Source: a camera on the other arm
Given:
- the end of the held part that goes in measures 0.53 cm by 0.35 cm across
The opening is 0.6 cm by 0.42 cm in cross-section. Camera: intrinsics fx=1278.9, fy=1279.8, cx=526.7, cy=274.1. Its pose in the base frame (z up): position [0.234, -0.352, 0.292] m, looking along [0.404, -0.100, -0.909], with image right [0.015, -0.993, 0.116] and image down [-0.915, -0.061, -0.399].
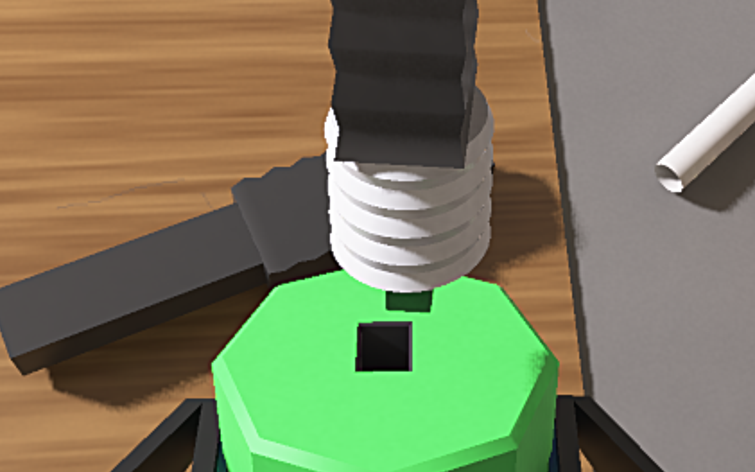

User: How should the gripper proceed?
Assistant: Turn the held part 6° counterclockwise, as seen from its back end. Shift the held part 2 mm left and 4 mm away from the camera. Then guide it straight in.

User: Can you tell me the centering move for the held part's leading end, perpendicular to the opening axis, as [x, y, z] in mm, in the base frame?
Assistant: [3.7, 2.5, -2.2]

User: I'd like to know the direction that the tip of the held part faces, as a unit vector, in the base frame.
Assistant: [-0.49, -0.06, -0.87]

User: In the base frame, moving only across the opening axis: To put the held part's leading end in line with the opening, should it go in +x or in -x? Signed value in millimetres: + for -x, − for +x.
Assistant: -4

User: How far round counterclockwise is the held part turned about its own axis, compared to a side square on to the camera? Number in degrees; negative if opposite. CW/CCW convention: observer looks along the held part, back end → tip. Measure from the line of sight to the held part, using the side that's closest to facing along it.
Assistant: -6
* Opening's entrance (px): (384, 346)
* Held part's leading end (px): (411, 292)
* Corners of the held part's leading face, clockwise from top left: (393, 270), (436, 273), (430, 314), (385, 311)
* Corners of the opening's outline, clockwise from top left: (360, 323), (409, 323), (408, 369), (357, 369)
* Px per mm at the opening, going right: 11.9
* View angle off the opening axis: 50°
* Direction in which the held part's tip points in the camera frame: [-0.05, 0.80, 0.60]
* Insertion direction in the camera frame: [-0.05, 0.80, 0.60]
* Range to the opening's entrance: 10.9 cm
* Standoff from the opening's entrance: 9 mm
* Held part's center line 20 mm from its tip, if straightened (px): (410, 61)
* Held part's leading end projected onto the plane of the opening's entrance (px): (412, 380)
